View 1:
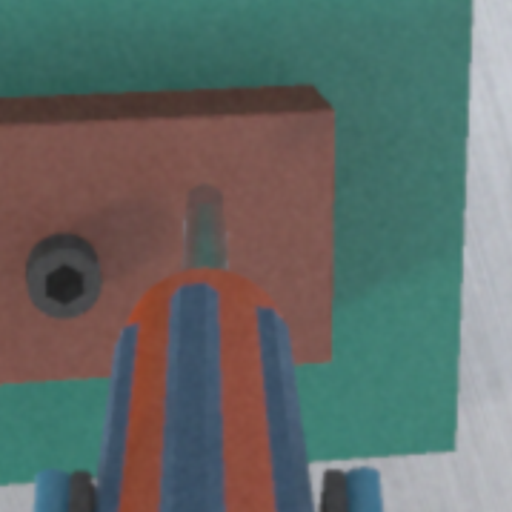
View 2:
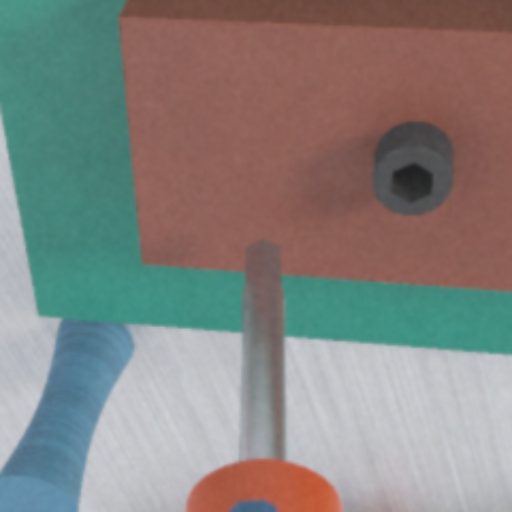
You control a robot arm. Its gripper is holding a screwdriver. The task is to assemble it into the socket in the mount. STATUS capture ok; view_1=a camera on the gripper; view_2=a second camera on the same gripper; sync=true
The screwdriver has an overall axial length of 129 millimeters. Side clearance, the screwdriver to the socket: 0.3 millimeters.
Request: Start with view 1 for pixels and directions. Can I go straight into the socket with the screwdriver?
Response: Not yet. Tilt the screwdriver's rear end 7.5 deg right, pivoting on its tip. Shift the screwdriver 23.4 mm left and 7.8 mm away from the camera. Then slide it straight in.
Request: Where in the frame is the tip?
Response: (204, 200)
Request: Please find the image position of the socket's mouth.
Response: (64, 284)
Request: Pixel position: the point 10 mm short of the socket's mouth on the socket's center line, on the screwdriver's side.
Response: (67, 310)
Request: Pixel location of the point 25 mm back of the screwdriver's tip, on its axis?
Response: (205, 260)
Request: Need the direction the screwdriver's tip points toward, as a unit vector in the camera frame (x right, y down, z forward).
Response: [0.00, -0.25, 0.97]
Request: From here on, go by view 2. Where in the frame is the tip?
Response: (263, 253)
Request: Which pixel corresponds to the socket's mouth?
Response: (412, 183)
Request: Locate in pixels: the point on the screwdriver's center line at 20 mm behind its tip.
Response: (263, 338)
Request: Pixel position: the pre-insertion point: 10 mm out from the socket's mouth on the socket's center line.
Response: (409, 222)
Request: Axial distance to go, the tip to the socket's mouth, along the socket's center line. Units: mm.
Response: 1.7 mm
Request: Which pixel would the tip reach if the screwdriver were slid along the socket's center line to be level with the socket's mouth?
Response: (264, 247)
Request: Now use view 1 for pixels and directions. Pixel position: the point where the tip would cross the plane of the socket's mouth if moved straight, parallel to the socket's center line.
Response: (203, 197)
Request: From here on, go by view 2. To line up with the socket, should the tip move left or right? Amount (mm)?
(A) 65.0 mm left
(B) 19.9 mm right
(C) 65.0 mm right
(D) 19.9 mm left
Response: B
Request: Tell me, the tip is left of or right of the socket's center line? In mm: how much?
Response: 19.9 mm left
